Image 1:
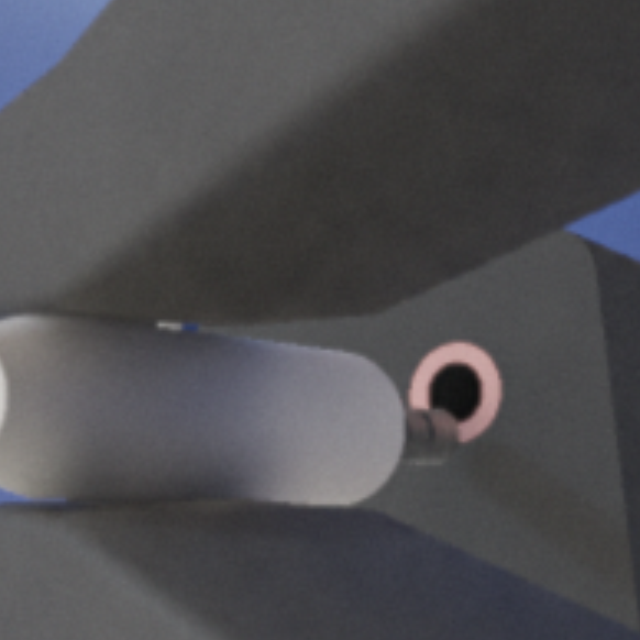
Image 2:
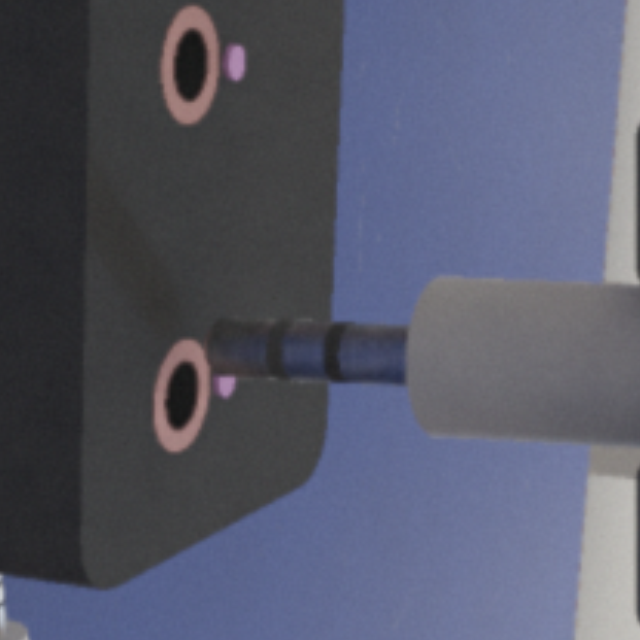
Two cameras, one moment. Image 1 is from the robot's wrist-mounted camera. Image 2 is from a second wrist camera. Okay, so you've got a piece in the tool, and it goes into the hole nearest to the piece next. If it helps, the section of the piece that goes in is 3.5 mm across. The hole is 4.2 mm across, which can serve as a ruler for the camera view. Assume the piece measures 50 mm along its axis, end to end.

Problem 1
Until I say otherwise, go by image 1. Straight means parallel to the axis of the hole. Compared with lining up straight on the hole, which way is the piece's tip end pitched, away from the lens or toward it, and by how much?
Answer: Away from the lens, 4°

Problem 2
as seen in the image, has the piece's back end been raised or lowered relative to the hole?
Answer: it's been lowered.

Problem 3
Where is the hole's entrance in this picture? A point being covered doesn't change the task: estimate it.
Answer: (455, 393)

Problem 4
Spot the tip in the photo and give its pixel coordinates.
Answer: (439, 436)

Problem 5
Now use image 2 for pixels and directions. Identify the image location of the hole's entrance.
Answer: (181, 395)

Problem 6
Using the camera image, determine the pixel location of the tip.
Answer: (214, 346)

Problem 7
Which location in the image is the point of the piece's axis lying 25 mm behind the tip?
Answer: (625, 365)

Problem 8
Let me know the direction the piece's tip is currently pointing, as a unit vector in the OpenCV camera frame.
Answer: [-0.98, -0.04, 0.21]

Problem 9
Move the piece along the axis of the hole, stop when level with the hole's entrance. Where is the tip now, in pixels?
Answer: (188, 343)

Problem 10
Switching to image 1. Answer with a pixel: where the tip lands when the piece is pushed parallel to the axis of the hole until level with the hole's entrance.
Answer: (451, 439)
